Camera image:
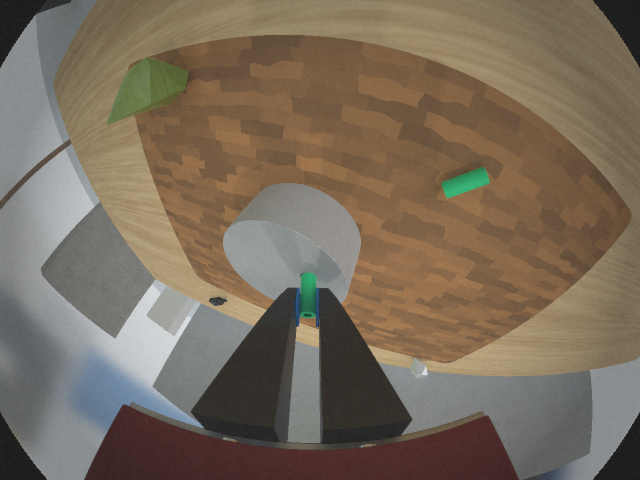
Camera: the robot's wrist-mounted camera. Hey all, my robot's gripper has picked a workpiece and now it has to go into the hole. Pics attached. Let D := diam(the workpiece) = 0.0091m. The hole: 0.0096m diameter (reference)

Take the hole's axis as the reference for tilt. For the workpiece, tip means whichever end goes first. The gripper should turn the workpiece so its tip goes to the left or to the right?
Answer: So the tip goes to the right.
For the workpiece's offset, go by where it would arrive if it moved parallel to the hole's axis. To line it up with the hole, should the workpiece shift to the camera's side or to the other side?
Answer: the other side
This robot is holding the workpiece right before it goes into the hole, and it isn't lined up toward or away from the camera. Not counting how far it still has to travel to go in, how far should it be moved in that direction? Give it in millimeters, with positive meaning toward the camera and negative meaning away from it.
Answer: -4 mm
